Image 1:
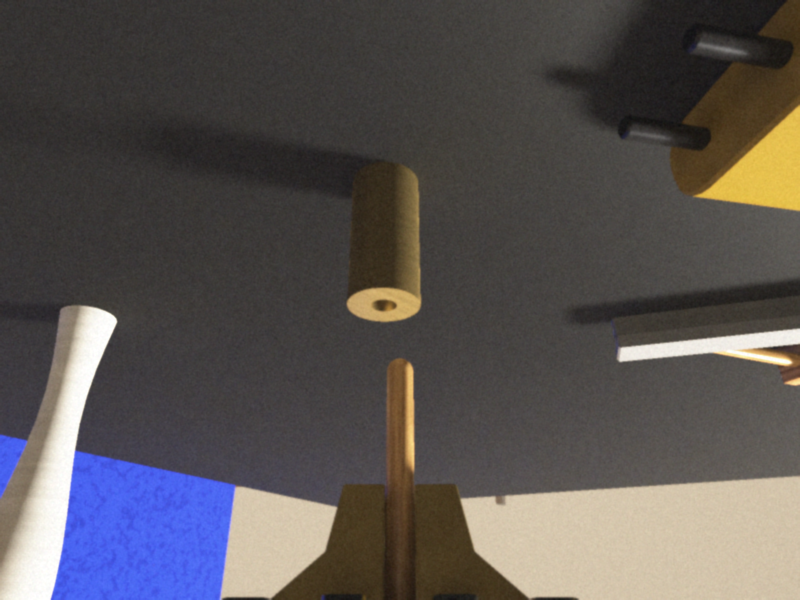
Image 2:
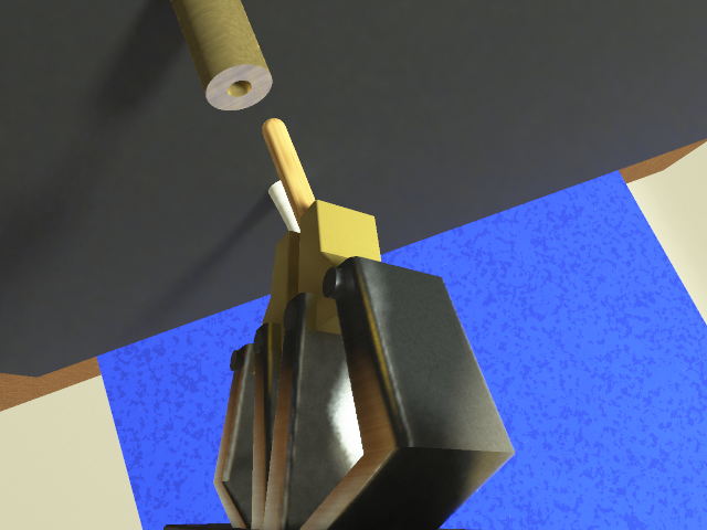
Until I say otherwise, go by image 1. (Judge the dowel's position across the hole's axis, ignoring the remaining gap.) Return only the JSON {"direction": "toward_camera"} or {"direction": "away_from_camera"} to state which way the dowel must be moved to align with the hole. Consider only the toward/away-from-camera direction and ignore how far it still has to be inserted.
{"direction": "toward_camera"}
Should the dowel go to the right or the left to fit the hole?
It should go to the left.
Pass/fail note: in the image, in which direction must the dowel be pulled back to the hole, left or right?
Left
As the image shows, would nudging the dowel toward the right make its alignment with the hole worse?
Yes
